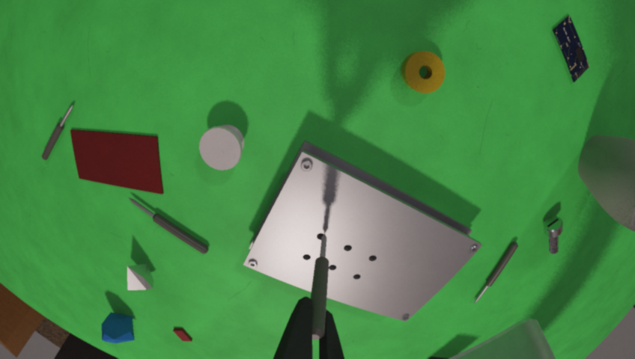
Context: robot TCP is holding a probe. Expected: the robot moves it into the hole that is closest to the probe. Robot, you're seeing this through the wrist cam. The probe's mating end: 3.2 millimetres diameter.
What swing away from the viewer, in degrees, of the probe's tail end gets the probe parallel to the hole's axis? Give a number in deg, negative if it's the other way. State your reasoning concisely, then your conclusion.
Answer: Tip at (324,233)
50 mm back along its center line: (319,291)
If it were straight, that would be at (324,295)
The difference has a component of 3.7 px toward the viewer
At about 1.39 px/mm, that's 3.7 / 1.39 = 2.7 mm
Its tail end leans asin(2.7 / 50) = 3° that way, so its tip points away from the viewer
Answer: 3
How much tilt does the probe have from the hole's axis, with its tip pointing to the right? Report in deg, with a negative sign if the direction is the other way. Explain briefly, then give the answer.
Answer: Tip at (324,233)
50 mm back along its center line: (319,291)
If it were straight, that would be at (324,295)
The difference has a component of 5.4 px to the left
At about 2.15 px/mm, that's 5.4 / 2.15 = 2.5 mm
Its tail end leans asin(2.5 / 50) = 3° that way, so its tip points to the right
Answer: 3
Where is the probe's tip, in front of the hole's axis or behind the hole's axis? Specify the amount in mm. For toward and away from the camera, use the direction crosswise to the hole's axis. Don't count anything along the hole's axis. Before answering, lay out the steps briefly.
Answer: Tip at (324,233), hole at (320,236)
Gap along the axis ≈ 0.2 mm
Pushed straight in, it lands at (324,233)
Its miss has a component of 2.9 px toward the viewer
Scale that way ≈ 1.3 px/mm
Offset = 2.9 / 1.3 = 2.2 mm
Answer: in front, 2.2 mm
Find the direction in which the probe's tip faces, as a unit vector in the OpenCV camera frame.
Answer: [0.07, -0.37, 0.93]
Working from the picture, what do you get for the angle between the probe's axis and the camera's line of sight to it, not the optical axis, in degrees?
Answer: 33°
